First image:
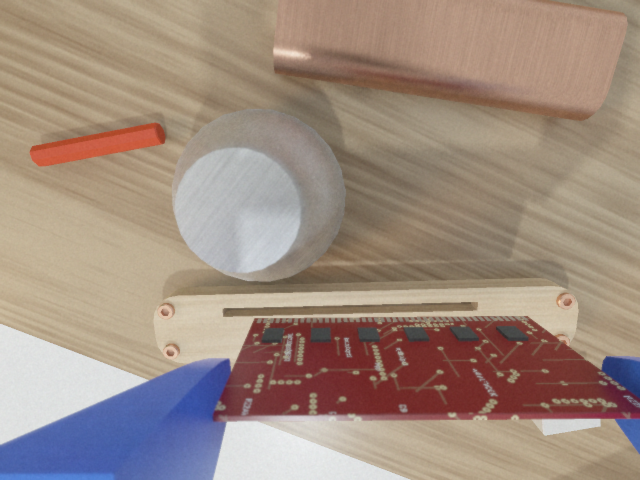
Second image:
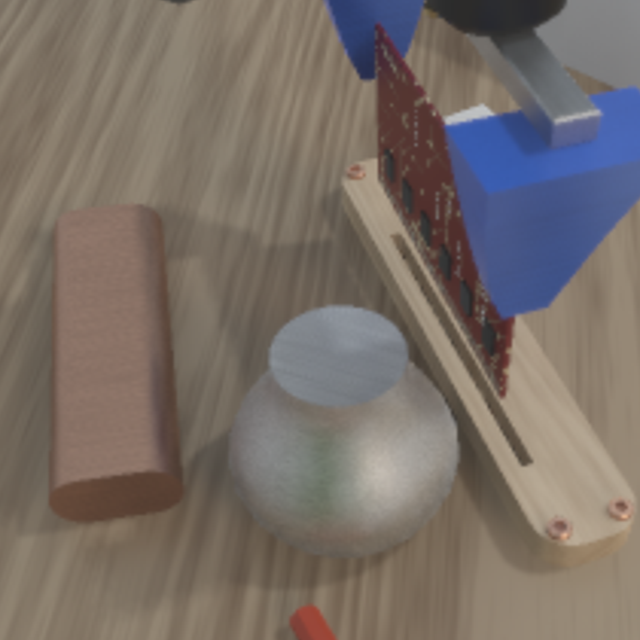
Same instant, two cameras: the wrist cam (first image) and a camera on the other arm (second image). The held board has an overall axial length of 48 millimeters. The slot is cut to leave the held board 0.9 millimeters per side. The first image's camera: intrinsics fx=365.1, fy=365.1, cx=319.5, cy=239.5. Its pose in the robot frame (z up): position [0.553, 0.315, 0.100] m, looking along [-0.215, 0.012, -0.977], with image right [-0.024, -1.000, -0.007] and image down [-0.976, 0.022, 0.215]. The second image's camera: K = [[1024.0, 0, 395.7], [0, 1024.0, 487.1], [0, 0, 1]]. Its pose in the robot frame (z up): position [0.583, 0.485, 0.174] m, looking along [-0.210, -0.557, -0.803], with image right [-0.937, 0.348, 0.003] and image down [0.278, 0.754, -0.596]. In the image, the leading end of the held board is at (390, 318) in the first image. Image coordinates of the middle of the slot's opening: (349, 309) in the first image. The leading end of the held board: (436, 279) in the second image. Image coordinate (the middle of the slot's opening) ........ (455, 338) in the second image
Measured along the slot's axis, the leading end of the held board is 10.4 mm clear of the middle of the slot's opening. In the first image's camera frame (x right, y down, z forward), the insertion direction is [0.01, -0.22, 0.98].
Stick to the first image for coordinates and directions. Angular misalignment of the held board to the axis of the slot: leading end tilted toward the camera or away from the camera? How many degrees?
Away, 0.6°
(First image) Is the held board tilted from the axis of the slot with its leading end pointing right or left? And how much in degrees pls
Left, 0.4°
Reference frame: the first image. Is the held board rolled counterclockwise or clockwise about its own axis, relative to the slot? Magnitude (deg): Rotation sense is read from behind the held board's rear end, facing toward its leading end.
Clockwise, 1.1°
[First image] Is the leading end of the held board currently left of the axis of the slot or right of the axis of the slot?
Right
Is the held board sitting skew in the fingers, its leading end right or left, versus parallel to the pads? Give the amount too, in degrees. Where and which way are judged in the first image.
Left, 0.3°
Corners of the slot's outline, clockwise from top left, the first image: (223, 308), (476, 301), (475, 310), (224, 316)
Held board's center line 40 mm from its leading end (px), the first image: (423, 393)
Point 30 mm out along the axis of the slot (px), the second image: (461, 251)
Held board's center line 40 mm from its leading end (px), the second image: (440, 151)
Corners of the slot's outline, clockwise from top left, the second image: (390, 236), (401, 233), (533, 461), (520, 465)
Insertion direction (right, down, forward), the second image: [0.00, 0.60, 0.80]
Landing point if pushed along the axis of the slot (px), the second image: (435, 308)
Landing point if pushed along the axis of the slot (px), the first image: (385, 306)
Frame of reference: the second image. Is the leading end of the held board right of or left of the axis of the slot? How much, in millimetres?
Left, 6 mm
